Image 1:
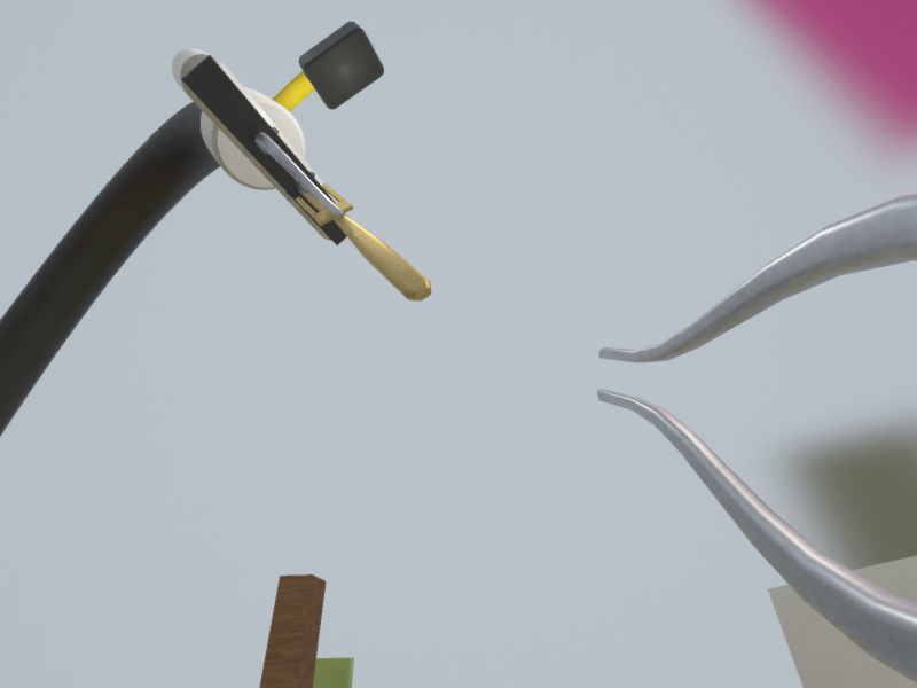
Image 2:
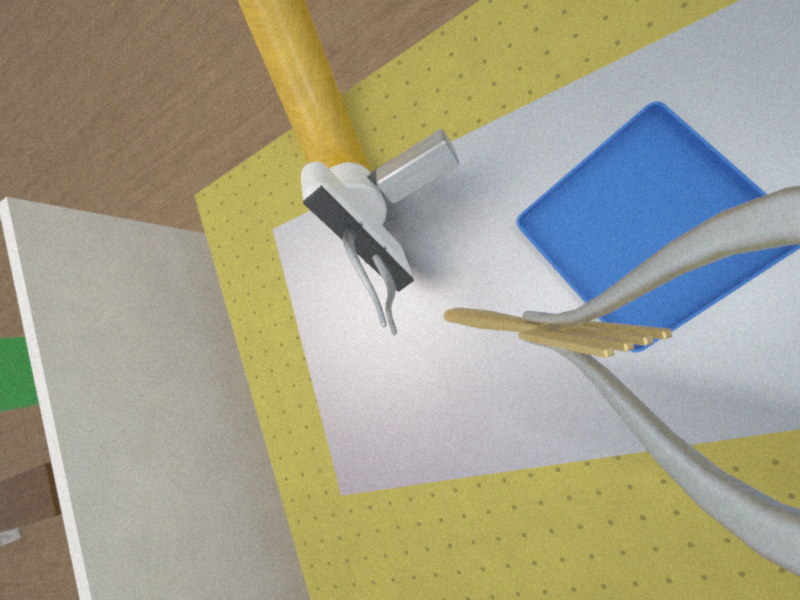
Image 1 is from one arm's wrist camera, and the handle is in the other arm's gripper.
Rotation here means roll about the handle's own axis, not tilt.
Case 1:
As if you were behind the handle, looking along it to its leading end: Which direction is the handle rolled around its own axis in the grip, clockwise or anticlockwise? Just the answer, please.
anticlockwise
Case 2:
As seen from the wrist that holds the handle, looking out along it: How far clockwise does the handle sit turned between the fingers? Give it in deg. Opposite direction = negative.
-15
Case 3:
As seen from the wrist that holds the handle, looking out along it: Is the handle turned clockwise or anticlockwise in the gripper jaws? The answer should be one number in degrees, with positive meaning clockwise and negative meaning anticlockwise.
-15
